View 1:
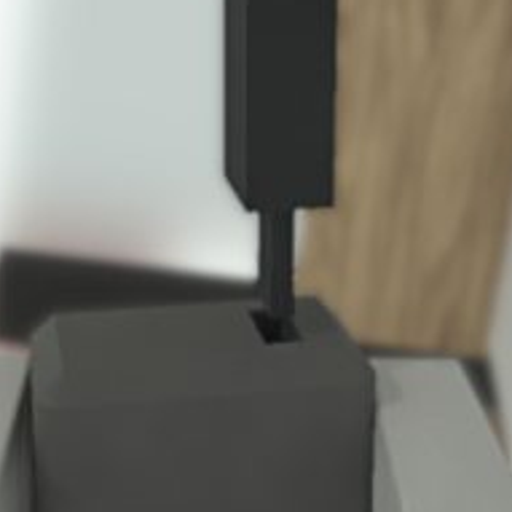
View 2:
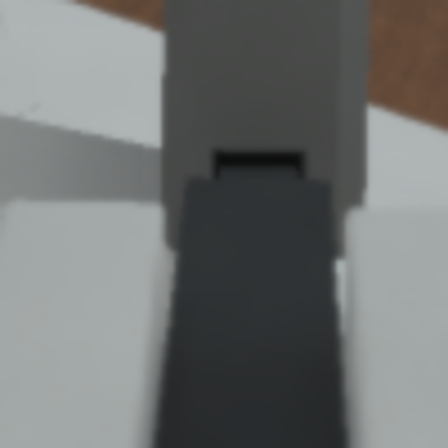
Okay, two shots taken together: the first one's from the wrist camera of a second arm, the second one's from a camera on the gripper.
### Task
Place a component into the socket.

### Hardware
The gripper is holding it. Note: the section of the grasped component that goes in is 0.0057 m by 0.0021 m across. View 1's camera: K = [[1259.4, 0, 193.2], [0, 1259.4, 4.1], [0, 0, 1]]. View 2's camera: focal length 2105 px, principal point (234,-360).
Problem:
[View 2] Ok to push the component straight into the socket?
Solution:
Yes. It's lined up and straight, so slide it straight in.

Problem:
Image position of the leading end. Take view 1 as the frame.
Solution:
(275,304)

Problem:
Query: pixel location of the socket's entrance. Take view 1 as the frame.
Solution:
(274,325)

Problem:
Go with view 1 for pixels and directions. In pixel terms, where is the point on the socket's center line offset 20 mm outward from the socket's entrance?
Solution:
(277,104)

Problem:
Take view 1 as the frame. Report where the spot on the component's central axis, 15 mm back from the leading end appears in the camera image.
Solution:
(277,140)

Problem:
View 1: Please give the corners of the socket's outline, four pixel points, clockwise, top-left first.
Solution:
(250,311), (282,308), (300,340), (267,342)

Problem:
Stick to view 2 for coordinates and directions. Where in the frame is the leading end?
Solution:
(258,181)

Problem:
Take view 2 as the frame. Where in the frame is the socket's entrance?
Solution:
(259,172)

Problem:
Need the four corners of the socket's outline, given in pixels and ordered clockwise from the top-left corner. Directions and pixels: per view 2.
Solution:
(215,152), (302,154), (302,192), (215,190)

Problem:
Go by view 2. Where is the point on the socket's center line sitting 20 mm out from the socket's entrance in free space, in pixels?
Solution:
(256,275)

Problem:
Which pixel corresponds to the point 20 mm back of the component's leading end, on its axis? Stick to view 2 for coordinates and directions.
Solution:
(255,286)

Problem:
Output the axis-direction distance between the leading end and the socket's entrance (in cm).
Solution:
0.2

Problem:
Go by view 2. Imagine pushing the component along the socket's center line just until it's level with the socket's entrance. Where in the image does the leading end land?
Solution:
(259,172)

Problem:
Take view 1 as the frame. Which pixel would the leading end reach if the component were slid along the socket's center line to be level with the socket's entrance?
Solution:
(274,325)
